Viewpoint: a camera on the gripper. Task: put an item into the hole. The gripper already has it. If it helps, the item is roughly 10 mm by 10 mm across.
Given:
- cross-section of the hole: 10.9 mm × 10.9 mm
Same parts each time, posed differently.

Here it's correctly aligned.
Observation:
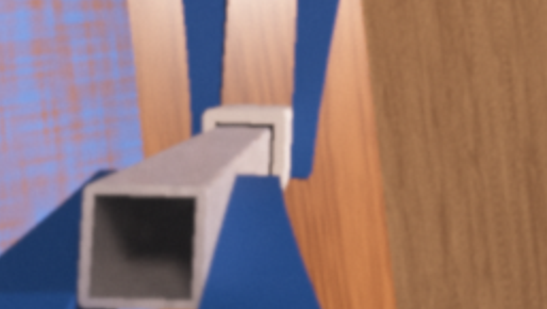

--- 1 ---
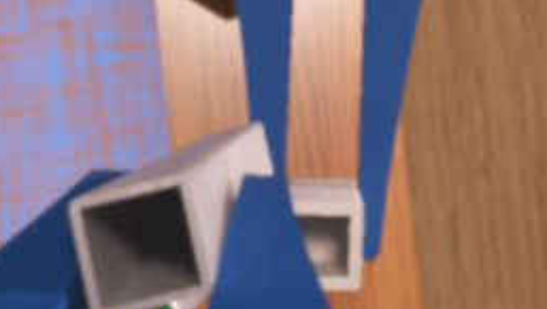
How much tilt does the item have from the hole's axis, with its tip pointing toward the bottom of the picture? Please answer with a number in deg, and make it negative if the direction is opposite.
0
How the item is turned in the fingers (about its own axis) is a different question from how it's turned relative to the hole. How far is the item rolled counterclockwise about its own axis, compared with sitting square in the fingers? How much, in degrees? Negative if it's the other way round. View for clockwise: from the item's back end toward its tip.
15
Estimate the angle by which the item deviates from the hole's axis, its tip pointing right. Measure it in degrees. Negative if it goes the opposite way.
0
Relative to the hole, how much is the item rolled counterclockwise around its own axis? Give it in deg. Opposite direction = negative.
15
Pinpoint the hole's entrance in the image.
(319,245)

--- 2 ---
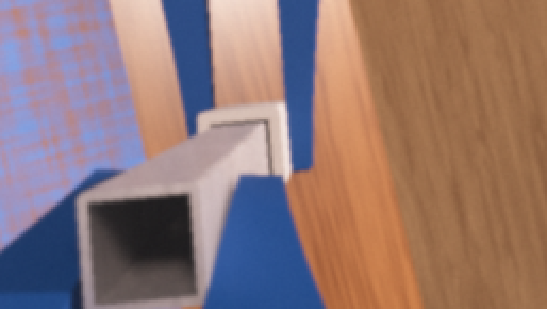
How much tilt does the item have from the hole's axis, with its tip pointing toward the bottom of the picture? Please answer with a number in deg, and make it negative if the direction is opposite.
0
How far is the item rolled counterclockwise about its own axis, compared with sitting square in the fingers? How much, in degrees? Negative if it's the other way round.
7
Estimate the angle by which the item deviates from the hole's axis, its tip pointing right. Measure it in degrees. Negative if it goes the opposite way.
0
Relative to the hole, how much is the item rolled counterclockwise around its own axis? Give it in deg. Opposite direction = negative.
0
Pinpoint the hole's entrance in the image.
(241,151)

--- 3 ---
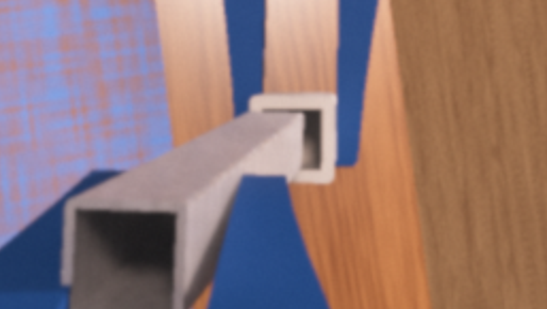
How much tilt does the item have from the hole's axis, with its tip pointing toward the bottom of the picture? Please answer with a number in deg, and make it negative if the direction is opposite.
-2
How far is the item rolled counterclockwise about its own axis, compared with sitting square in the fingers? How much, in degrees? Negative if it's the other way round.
0
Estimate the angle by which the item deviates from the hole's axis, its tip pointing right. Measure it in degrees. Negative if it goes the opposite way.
3
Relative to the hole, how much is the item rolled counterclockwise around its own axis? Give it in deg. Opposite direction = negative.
-1
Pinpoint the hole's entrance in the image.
(291,139)
